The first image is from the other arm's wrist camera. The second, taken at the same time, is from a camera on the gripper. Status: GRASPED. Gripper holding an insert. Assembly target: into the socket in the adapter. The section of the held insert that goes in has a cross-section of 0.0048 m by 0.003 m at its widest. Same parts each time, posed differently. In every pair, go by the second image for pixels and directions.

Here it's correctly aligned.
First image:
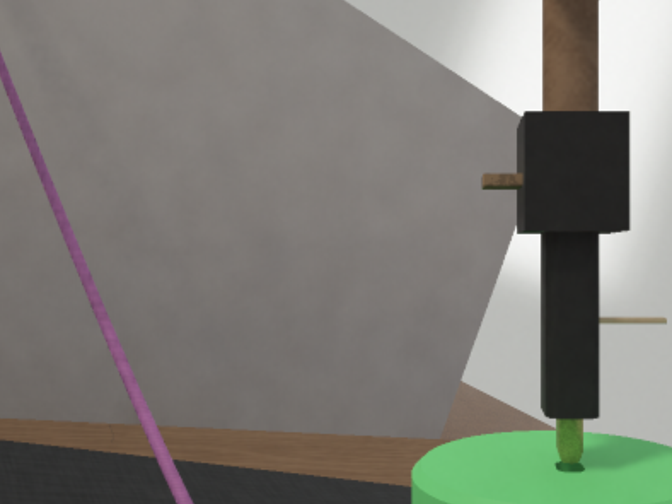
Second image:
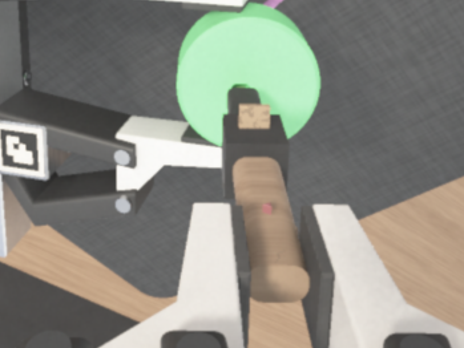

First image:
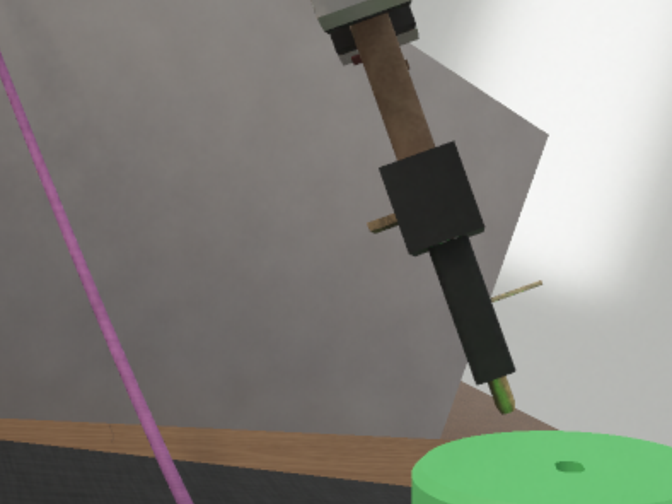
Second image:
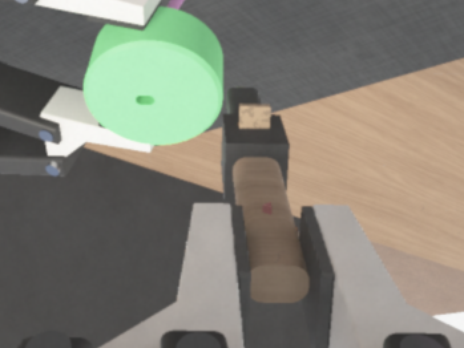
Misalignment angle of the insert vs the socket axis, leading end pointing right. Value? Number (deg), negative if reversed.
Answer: -1
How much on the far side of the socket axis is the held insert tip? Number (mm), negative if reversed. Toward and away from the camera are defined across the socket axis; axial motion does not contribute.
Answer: -7
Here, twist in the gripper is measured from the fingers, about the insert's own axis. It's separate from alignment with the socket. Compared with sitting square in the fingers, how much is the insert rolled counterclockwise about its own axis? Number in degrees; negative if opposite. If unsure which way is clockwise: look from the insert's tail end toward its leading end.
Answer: 0
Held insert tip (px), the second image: [241, 90]
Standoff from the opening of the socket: 2 mm

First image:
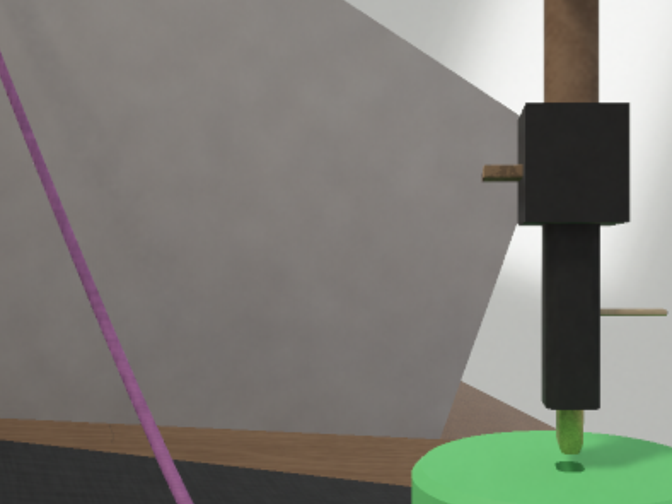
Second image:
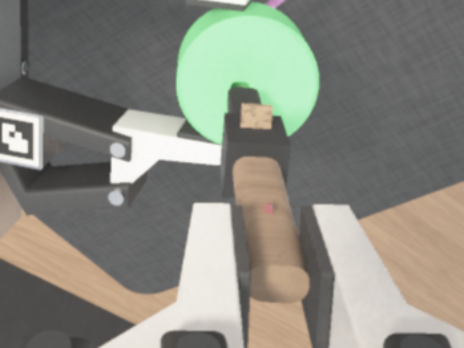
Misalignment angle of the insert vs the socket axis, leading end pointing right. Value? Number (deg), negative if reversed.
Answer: 0
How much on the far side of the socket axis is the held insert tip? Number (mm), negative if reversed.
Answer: 0
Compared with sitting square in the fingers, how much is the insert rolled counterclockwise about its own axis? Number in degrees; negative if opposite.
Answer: -3
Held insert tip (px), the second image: [241, 90]
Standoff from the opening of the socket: 2 mm
